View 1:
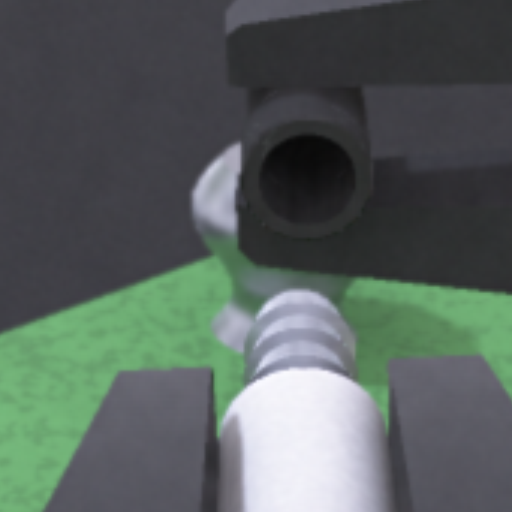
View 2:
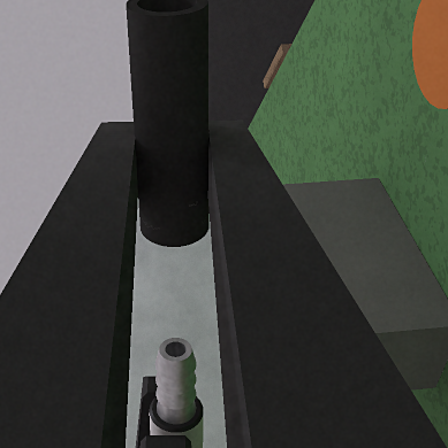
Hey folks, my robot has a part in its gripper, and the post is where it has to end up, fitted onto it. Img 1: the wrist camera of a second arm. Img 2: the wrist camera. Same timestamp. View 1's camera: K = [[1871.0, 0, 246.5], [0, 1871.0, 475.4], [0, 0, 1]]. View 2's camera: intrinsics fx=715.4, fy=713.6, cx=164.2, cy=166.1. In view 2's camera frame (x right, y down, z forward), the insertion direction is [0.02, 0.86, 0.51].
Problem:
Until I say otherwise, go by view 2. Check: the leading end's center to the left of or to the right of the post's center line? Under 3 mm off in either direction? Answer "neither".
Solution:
neither

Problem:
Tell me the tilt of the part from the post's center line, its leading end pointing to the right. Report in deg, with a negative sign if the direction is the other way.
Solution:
1

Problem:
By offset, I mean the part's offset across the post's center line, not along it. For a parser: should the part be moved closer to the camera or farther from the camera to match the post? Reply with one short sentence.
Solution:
It should be moved farther from the camera.
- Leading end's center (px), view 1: (307, 180)
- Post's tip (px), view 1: (298, 329)
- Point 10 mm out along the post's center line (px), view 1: (296, 272)
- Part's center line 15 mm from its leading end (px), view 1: (303, 117)
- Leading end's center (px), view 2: (174, 227)
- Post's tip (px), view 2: (175, 349)
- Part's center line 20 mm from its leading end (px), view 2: (171, 121)
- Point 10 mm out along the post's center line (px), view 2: (175, 309)
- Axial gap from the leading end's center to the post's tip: 29.4 mm
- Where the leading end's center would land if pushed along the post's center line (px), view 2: (176, 354)
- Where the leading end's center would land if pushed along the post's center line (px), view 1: (316, 329)

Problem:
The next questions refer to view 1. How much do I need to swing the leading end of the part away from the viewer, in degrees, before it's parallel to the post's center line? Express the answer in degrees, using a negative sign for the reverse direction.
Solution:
-1

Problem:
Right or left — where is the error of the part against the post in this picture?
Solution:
Right

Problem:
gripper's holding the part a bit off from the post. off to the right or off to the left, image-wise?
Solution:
to the right
